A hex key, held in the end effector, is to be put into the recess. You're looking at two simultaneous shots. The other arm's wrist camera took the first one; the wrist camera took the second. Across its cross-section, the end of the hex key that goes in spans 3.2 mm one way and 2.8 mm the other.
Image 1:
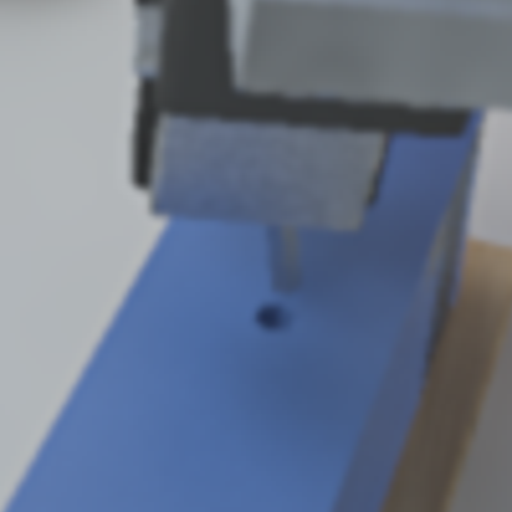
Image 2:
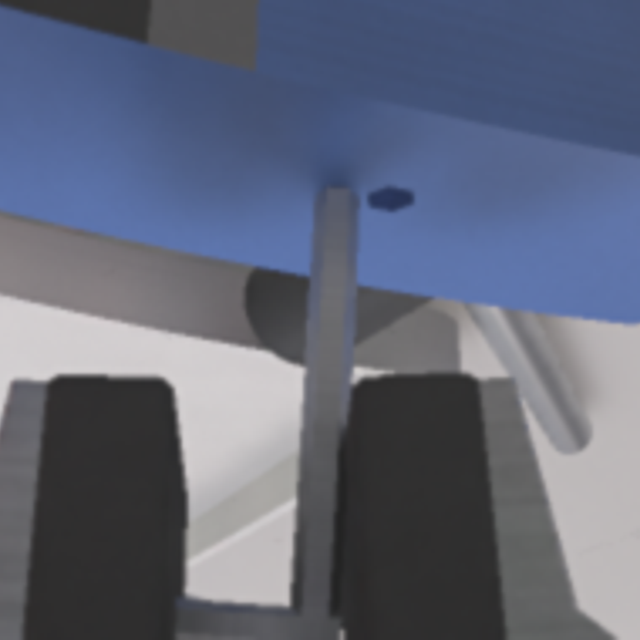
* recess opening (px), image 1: (274, 317)
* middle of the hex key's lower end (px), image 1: (286, 285)
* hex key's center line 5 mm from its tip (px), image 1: (283, 242)
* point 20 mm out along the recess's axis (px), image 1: (287, 142)
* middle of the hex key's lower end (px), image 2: (337, 193)
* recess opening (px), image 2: (390, 199)
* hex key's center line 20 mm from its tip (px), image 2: (323, 472)
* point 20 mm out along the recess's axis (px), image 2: (399, 464)
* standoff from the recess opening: 0.3 mm
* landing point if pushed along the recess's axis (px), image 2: (337, 189)
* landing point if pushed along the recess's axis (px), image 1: (286, 287)
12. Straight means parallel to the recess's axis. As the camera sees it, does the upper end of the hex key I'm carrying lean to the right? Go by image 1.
No
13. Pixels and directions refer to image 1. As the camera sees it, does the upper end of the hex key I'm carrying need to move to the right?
Yes
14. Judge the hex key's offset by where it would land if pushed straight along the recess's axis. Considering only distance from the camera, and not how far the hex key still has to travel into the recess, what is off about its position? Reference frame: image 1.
It is too far from the camera
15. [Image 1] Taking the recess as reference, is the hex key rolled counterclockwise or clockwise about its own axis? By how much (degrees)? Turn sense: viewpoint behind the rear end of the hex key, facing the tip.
Unclear from this view: probably between 7° clockwise and 27° counterclockwise. A closer look or another angle would help.
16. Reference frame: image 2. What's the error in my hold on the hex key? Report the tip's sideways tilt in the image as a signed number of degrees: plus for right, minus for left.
3°
